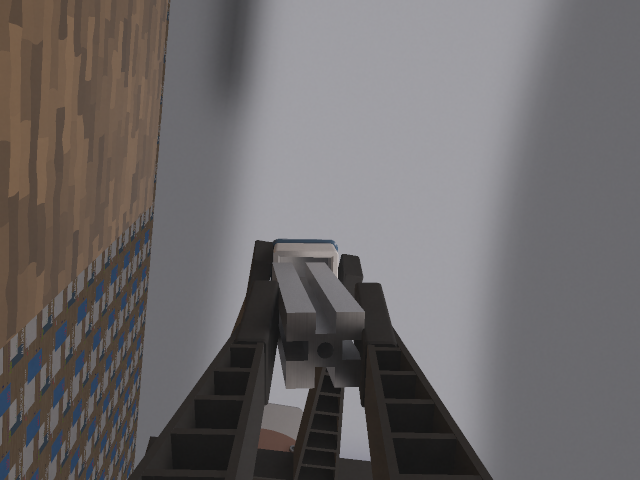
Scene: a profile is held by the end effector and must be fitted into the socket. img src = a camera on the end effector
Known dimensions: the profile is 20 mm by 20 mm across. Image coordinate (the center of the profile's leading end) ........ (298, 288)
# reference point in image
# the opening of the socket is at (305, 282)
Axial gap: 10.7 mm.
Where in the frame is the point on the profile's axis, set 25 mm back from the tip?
(305, 304)
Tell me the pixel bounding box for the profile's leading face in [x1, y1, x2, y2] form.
[271, 262, 324, 314]
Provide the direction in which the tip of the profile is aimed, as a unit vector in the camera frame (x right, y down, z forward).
[-0.13, -0.13, 0.98]
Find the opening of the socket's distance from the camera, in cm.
23.2 cm
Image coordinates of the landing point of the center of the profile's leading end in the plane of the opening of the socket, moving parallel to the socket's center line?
(297, 282)
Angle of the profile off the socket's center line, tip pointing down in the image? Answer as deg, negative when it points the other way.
0
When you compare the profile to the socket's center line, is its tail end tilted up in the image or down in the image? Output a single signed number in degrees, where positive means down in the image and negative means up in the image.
0
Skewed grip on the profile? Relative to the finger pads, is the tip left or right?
left
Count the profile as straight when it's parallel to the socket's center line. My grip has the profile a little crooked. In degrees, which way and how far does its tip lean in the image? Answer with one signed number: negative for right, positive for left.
5°
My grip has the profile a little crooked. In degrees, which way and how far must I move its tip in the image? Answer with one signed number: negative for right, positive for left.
-5°
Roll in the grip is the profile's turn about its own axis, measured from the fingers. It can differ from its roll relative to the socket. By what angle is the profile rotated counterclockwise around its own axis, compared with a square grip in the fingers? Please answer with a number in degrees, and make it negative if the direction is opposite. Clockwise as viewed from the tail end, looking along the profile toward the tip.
0
